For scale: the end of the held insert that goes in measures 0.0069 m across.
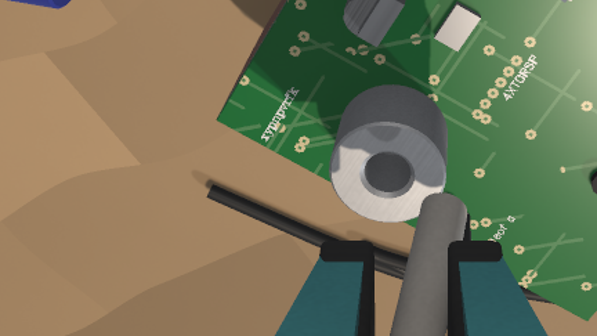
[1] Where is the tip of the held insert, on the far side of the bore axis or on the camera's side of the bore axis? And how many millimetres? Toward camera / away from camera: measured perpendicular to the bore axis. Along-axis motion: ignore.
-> 0 mm
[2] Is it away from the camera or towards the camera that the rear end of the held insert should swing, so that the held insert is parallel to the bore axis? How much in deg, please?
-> 10° towards
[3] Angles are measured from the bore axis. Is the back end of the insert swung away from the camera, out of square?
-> Yes
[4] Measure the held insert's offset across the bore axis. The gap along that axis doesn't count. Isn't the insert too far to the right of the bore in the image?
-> Yes
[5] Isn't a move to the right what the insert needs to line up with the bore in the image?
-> No
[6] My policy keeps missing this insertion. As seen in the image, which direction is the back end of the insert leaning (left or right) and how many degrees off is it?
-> Left, 7 degrees
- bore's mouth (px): [387, 174]
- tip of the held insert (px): [444, 210]
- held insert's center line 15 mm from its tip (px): [426, 293]
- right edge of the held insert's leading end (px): [467, 214]
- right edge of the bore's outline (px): [410, 177]
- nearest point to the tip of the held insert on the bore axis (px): [383, 200]
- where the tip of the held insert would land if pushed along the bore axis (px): [445, 183]
